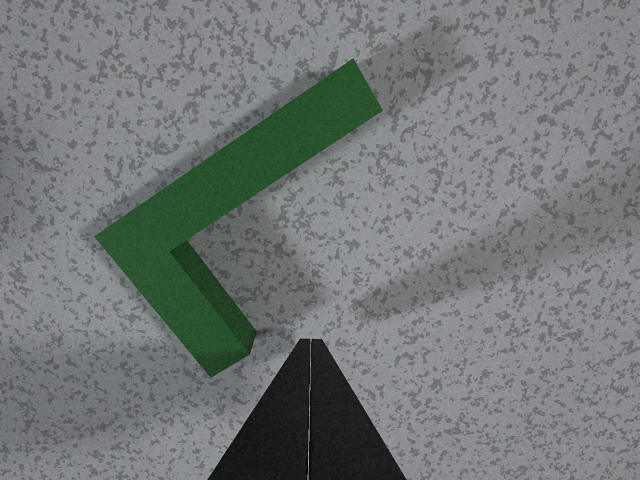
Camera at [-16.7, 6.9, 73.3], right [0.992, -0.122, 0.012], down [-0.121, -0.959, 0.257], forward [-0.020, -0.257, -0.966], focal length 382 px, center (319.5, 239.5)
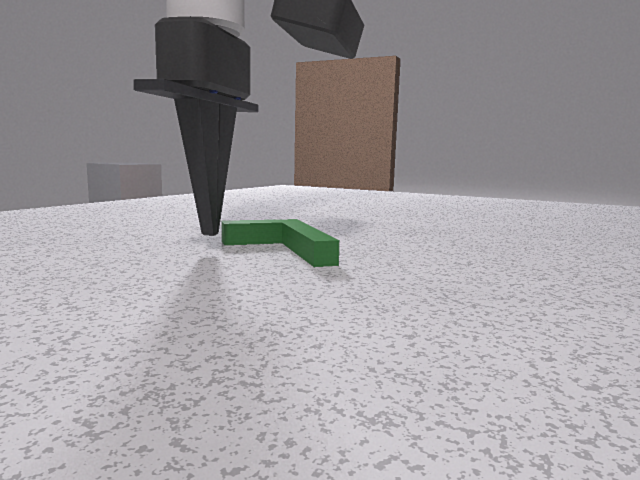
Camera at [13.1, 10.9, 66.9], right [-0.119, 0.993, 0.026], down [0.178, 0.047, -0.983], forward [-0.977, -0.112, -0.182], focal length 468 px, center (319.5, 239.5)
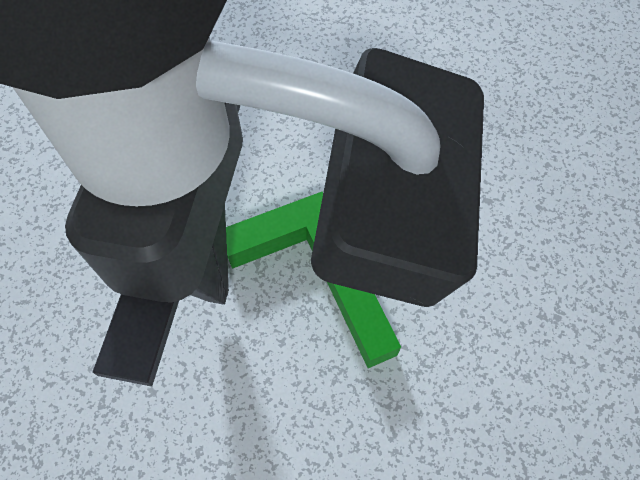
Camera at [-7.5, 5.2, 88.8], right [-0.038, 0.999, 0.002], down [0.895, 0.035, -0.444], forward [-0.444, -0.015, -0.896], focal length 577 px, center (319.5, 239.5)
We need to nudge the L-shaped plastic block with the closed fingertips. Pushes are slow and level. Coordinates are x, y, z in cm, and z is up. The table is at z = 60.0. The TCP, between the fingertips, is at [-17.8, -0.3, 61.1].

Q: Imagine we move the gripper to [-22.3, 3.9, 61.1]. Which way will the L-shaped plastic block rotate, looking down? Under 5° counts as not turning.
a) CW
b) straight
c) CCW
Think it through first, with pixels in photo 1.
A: The push goes from [310, 348] to [157, 253].
In photo 1, it goes mostly left.
The center of mass is at [224, 218].
The push's line passes below the center of mass.
Pushing left, below the center of mass, turns it clockwise.
Answer: a

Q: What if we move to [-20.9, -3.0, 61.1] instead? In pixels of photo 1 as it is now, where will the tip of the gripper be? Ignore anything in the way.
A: [236, 421]
